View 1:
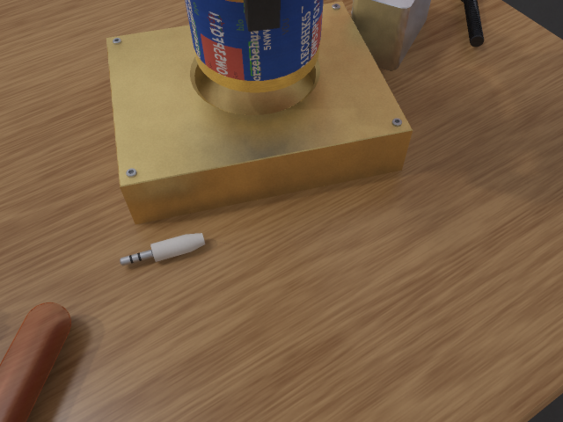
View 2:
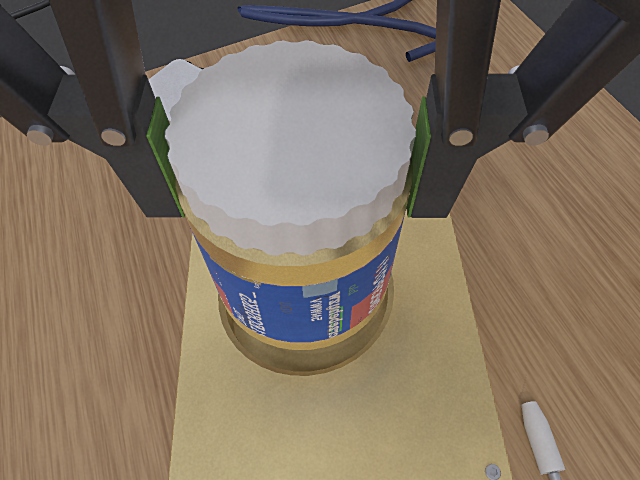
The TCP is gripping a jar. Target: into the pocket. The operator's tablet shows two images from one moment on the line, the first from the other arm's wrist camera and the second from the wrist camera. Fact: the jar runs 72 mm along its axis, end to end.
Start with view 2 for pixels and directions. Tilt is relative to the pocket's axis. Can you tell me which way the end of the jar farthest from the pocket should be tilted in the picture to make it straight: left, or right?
Left

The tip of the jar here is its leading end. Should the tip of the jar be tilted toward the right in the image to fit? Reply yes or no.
yes

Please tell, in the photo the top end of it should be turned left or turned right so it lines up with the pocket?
left

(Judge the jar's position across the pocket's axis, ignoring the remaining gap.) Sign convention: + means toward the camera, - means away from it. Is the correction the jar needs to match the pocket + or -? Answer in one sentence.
The correction is +.

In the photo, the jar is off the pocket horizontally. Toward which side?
The right side

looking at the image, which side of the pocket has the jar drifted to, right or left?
right

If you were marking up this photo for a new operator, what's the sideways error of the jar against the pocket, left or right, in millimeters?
Right, 1 mm
